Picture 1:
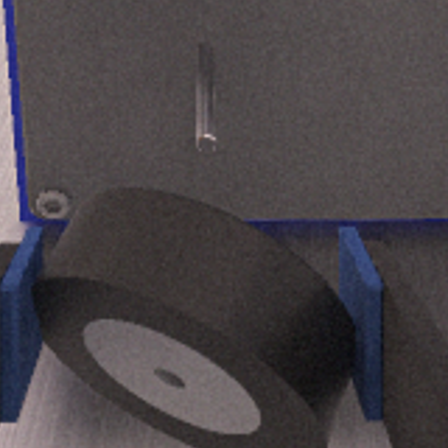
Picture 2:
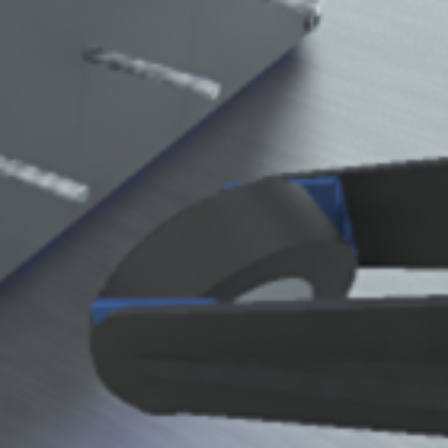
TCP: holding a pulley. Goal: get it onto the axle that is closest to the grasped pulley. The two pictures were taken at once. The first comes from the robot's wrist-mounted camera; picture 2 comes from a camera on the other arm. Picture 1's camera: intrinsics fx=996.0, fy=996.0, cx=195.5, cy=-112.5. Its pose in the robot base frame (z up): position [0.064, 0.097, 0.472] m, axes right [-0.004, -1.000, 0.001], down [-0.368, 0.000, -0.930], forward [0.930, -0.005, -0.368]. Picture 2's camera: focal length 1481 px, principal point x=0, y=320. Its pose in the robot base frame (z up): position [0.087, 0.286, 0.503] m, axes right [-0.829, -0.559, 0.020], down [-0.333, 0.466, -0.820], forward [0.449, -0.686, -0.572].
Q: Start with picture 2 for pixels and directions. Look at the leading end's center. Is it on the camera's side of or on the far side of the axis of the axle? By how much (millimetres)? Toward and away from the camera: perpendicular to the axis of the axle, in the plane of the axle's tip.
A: far side, 4.3 mm
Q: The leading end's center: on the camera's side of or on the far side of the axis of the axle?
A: far side
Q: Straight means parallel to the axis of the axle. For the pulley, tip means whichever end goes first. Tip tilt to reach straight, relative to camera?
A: 10.5° toward the camera.
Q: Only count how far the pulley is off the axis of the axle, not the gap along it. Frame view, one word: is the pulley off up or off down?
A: down
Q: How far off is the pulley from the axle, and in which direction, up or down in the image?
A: 5.5 mm down
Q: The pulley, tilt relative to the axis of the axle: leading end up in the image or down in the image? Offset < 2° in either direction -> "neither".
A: up
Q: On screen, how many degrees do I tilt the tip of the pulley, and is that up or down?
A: 30.4°, down
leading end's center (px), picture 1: x=212, y=283
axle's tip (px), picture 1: x=206, y=144
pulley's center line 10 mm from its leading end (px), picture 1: x=182, y=349
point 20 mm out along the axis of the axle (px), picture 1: x=209, y=230
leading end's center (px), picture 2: x=199, y=269
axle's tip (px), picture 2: x=84, y=194
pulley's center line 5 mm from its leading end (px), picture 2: x=215, y=291
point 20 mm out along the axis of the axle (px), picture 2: x=188, y=230
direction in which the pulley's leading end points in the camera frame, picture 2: [-0.46, -0.75, 0.48]
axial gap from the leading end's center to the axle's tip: 22.6 mm
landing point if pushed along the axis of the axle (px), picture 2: x=83, y=227
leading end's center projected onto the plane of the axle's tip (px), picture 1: x=209, y=180
